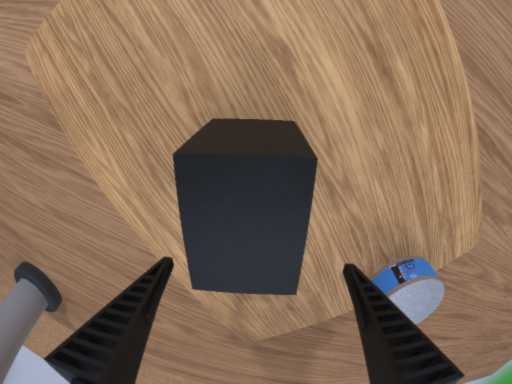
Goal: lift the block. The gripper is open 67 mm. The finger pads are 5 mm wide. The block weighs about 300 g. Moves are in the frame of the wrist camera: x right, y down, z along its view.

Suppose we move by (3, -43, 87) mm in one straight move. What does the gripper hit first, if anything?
The block

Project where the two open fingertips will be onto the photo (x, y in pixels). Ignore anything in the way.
(215, 171) and (308, 174)

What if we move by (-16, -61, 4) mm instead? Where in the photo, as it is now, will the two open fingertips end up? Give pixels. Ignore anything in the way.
(142, 112) and (301, 112)

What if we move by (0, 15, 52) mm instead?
(201, 263) and (313, 267)

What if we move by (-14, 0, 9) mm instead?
(149, 254) and (304, 263)

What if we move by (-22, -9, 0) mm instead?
(124, 235) and (289, 246)
